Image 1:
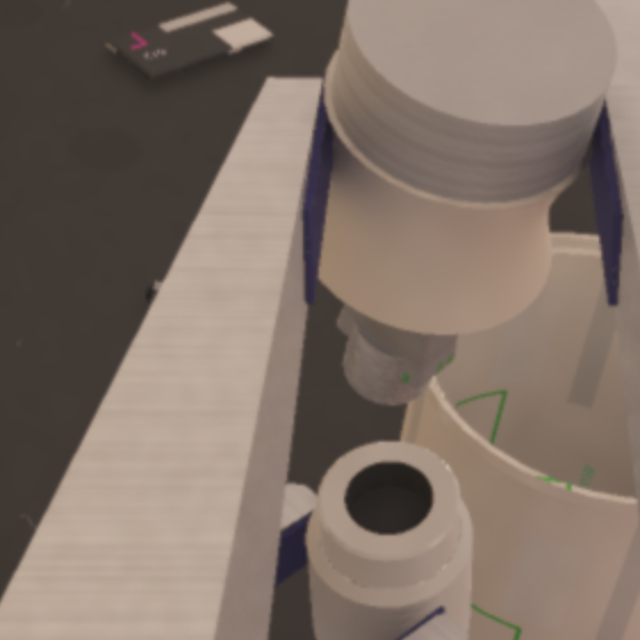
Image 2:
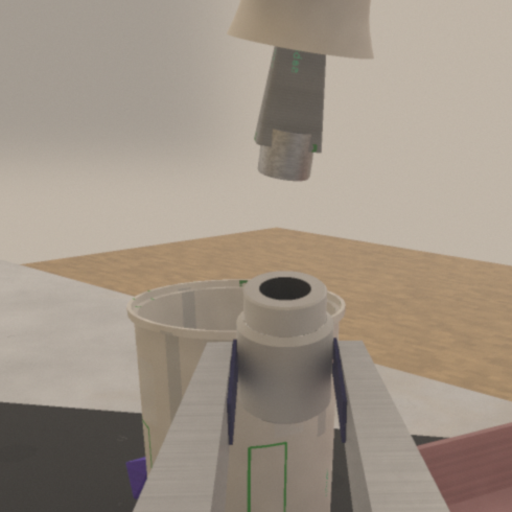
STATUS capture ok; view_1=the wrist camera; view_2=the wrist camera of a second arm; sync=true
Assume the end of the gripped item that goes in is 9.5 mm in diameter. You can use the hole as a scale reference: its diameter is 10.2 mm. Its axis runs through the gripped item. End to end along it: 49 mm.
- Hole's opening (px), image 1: [389, 497]
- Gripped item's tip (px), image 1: [387, 370]
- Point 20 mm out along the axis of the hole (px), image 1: [386, 388]
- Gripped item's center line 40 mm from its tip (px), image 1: [464, 98]
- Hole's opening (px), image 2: [285, 288]
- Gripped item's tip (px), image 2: [283, 174]
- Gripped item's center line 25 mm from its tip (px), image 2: [303, 24]
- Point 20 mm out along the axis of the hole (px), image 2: [285, 188]
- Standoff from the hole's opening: 22 mm
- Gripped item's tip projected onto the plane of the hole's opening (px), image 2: [283, 287]
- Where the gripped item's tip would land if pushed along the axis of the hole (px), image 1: [389, 494]
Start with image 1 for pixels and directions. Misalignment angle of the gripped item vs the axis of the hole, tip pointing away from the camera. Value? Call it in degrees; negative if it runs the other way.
1.0
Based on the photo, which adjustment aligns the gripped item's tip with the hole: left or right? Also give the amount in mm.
0 mm
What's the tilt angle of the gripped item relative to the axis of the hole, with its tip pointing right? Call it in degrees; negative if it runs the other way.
-10.6
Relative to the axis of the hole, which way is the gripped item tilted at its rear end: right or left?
Right
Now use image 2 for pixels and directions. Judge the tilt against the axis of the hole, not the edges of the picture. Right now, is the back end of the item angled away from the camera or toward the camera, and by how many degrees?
Away from the camera, 7.4 degrees
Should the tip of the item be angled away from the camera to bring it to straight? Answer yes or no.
yes
